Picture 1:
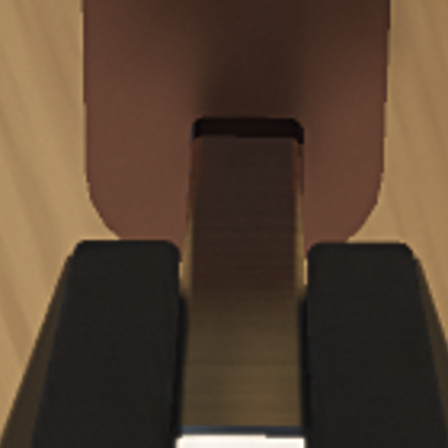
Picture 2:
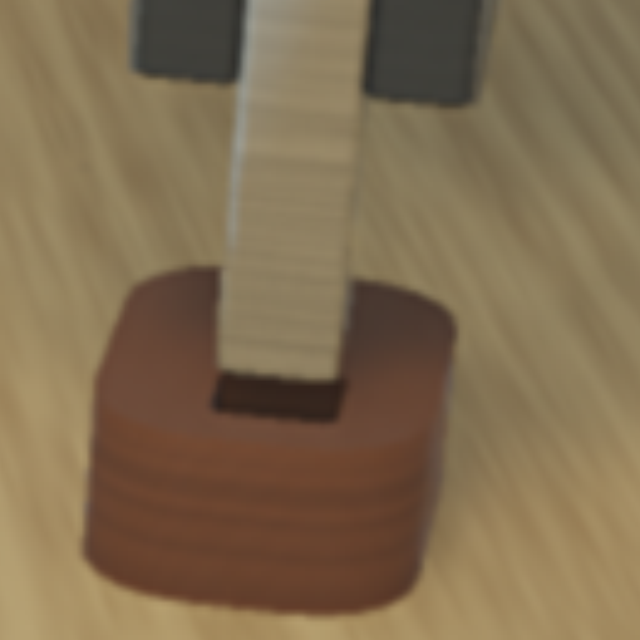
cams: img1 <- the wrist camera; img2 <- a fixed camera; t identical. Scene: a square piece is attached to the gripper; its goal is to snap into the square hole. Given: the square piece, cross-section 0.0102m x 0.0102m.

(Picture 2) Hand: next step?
It's lined up and straight, so push it straight in.
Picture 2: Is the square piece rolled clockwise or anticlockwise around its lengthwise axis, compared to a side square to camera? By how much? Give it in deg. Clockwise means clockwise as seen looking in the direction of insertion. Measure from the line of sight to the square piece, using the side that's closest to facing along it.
Clockwise, 5°
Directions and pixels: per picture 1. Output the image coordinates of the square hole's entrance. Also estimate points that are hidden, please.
x=246, y=167
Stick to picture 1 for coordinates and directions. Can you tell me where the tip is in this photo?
x=244, y=181
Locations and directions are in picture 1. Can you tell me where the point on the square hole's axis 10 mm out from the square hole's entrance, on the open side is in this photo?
x=245, y=221
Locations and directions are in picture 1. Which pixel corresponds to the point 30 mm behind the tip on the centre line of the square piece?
x=242, y=374
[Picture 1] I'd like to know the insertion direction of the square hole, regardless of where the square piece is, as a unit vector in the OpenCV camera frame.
[-0.02, -0.32, 0.95]
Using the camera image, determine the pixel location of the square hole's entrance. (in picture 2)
x=279, y=394
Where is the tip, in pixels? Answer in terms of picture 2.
x=280, y=358
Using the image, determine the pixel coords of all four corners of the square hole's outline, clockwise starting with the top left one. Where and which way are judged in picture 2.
x=223, y=363, x=350, y=377, x=336, y=426, x=206, y=411
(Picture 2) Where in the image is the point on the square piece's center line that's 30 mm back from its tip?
x=311, y=19
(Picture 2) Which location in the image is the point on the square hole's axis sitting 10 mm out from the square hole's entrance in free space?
x=289, y=284
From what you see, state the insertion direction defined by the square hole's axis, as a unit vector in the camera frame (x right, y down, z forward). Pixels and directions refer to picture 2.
[-0.02, 0.88, 0.47]
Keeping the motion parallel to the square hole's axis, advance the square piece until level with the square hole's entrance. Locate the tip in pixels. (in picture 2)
x=277, y=393
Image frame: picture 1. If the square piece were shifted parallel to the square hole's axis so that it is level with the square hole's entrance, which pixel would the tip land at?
x=245, y=165
